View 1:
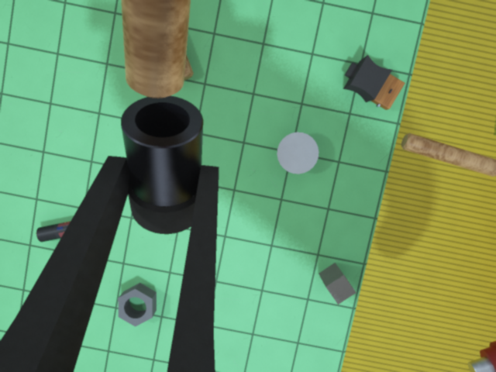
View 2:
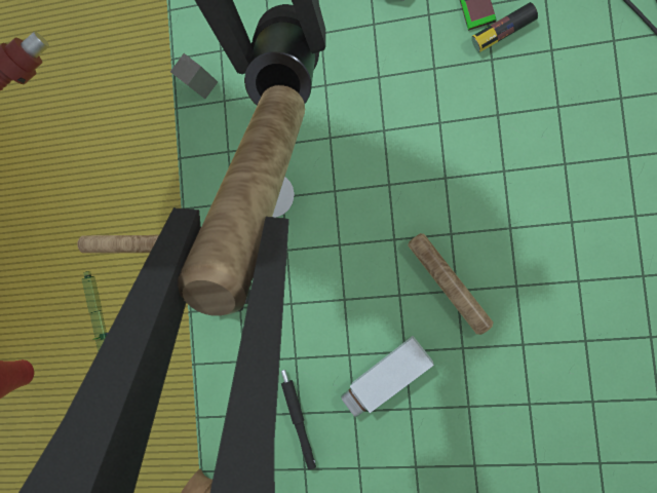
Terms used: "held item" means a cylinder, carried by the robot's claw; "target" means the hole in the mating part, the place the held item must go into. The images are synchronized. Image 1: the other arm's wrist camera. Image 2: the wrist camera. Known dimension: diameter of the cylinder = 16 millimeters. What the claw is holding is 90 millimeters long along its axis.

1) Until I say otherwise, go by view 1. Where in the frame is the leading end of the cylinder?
(155, 84)
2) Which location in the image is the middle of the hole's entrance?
(162, 119)
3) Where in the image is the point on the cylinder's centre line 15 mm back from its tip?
(155, 36)
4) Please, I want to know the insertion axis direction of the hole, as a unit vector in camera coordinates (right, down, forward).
[-0.12, 0.65, 0.75]
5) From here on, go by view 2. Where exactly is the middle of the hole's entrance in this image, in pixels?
(277, 85)
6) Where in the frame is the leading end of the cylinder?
(283, 104)
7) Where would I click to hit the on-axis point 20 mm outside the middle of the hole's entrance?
(271, 113)
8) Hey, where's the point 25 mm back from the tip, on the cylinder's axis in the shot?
(268, 142)
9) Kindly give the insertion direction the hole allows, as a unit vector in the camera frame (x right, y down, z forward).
[0.03, -0.69, 0.72]
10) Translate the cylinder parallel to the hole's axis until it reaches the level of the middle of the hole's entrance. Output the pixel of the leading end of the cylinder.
(286, 90)
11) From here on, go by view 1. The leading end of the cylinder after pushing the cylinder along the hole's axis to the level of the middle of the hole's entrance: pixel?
(157, 112)
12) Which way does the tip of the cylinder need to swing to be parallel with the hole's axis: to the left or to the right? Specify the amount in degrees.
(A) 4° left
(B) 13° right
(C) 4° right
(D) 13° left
C
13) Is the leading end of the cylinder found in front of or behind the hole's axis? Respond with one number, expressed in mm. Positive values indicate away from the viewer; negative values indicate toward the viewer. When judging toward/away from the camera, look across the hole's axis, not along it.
3.2
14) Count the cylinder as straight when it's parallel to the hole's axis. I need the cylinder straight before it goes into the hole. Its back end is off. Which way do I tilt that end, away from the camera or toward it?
Away from the camera.
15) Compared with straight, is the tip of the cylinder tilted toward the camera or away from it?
The tip is tilted 3° away from the camera.
